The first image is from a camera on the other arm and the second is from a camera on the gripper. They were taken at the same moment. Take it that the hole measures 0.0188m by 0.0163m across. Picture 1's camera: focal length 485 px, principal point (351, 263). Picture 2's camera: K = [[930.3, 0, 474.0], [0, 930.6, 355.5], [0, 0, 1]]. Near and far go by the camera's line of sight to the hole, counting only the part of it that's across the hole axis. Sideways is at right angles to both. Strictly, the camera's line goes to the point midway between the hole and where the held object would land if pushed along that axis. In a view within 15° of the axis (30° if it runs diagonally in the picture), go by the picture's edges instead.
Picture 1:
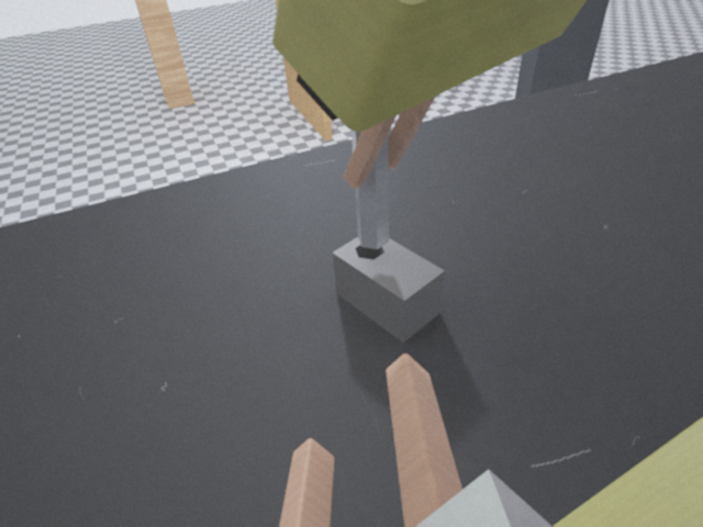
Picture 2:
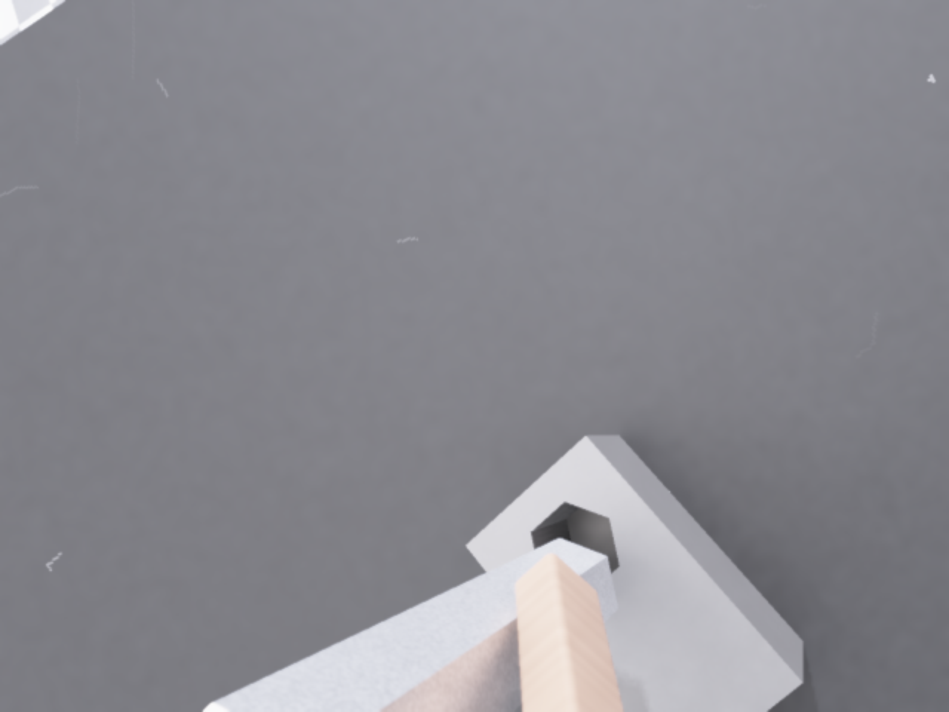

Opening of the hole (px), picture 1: (369, 250)
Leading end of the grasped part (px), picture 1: (373, 239)
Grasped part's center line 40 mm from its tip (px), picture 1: (371, 180)
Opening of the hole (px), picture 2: (574, 549)
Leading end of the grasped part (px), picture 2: (570, 589)
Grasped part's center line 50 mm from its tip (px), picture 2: (477, 654)
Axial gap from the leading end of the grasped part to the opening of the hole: 12.6 mm
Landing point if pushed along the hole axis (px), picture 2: (585, 578)
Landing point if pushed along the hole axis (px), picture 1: (373, 256)
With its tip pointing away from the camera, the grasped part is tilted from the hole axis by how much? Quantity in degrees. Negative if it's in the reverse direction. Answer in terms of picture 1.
1
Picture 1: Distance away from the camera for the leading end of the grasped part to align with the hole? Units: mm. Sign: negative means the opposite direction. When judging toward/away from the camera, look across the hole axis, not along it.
5.6
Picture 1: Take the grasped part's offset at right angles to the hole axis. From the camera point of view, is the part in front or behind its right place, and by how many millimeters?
In front, 5.6 mm
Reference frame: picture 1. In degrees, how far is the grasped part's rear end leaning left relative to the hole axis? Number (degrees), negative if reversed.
0
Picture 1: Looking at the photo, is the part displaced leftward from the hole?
No
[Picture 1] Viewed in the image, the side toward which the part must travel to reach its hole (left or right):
Left
